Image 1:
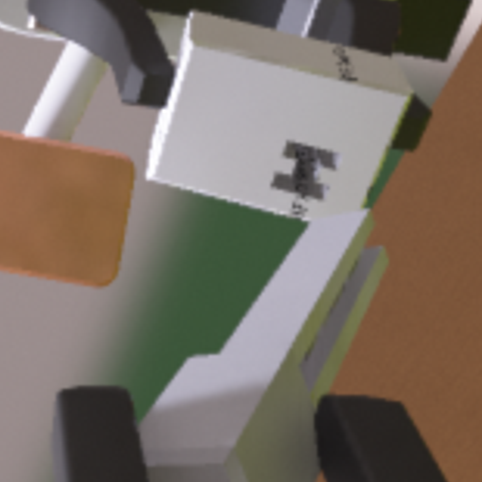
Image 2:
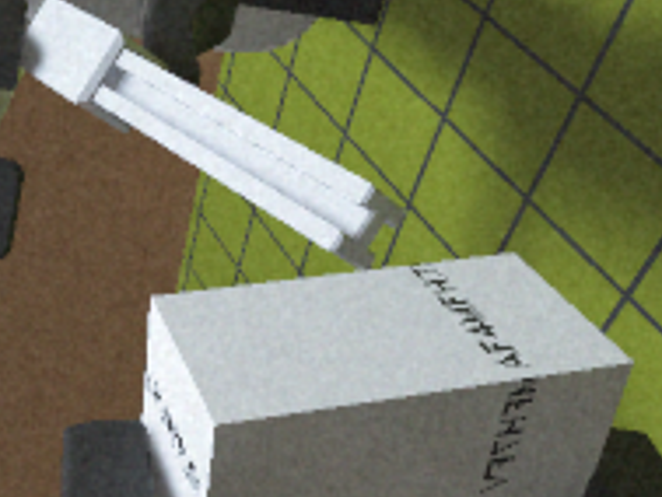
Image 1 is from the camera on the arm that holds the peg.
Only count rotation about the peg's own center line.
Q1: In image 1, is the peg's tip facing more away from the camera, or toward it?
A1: away
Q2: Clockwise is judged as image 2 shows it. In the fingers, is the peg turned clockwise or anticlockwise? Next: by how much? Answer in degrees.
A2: 29° clockwise
